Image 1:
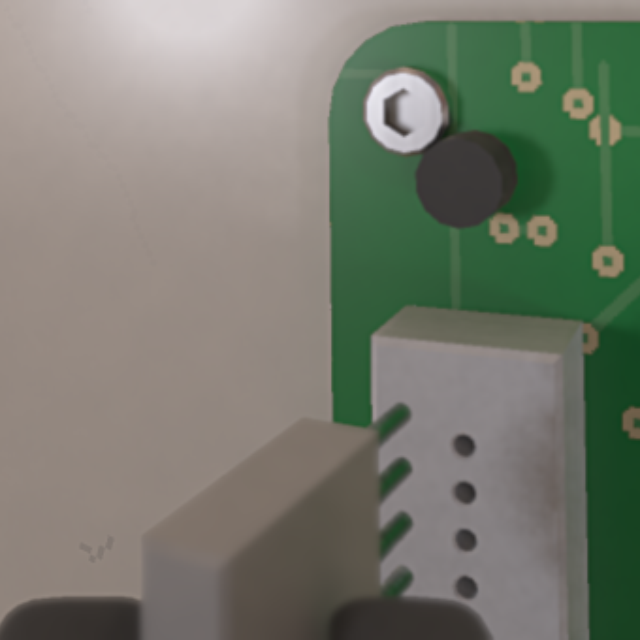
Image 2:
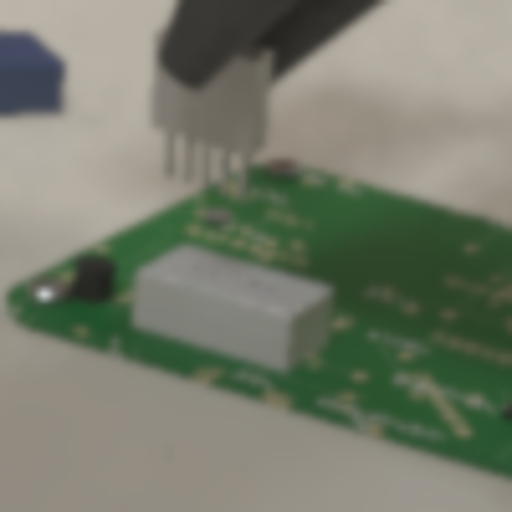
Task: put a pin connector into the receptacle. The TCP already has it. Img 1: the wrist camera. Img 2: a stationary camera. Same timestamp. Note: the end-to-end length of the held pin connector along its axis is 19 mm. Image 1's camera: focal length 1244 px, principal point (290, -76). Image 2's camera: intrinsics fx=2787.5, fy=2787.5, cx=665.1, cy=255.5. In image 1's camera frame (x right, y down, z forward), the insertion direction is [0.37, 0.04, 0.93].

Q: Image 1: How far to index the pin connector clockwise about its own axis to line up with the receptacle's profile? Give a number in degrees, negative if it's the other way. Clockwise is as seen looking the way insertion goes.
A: -0.6
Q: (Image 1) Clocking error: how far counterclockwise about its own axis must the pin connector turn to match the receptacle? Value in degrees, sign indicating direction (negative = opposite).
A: +0.6
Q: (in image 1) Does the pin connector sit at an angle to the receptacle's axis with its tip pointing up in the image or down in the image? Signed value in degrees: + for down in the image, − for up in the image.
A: -1.4
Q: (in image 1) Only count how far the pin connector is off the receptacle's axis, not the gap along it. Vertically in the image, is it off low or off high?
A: High
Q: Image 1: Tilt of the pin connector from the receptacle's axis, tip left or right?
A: Right
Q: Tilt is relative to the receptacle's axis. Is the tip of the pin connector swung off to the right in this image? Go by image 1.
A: Yes.
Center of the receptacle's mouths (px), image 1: (465, 541)
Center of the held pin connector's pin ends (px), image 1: (403, 522)
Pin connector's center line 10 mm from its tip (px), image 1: (306, 624)
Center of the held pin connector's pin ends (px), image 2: (205, 187)
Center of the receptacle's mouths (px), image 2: (236, 278)
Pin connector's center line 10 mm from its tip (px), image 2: (209, 111)
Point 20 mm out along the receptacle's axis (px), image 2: (251, 121)
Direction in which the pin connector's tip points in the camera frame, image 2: [-0.13, 0.88, 0.45]
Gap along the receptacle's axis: 10.4 mm
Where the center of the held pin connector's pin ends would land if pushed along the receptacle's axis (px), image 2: (197, 268)
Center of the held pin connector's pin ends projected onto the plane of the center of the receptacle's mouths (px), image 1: (457, 445)
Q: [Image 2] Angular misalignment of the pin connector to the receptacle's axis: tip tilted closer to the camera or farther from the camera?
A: Farther
